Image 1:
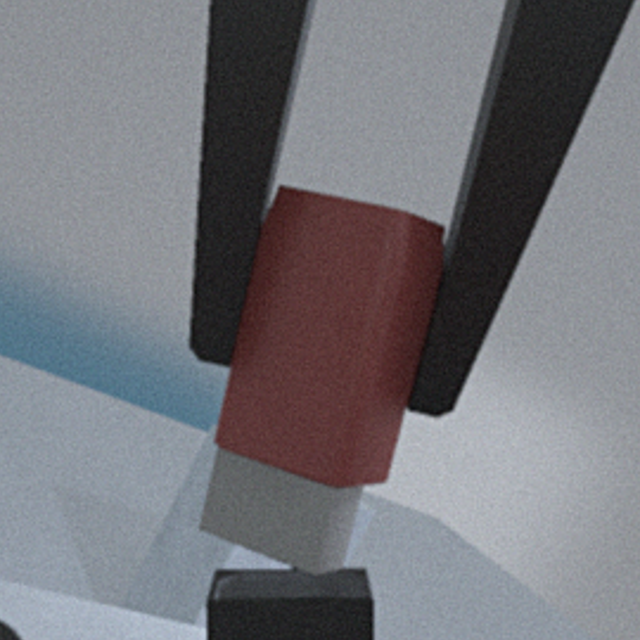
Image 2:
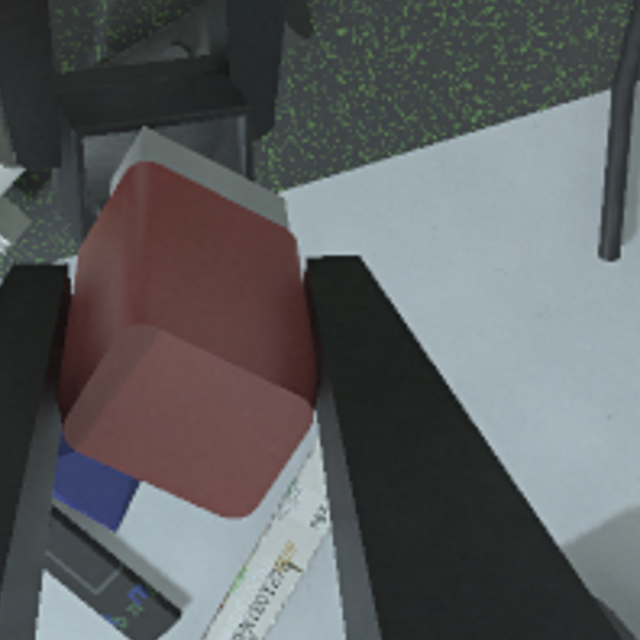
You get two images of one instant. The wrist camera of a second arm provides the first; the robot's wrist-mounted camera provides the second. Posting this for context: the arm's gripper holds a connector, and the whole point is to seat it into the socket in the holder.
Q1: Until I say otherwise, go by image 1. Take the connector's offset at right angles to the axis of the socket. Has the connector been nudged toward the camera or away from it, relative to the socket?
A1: Away from it
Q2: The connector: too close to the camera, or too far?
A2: Too far
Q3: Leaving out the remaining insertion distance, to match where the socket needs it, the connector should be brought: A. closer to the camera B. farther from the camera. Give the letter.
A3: A
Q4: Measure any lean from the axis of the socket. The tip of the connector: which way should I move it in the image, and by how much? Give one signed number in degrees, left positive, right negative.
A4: -14.2°
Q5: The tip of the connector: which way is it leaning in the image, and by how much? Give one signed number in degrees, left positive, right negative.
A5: 14.2°
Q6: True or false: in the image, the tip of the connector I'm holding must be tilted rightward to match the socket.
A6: True
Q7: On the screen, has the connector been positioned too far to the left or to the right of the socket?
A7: It has been positioned too far to the left.
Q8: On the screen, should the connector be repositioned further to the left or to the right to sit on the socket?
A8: It should be repositioned further to the right.
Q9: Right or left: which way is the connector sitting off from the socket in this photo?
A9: left
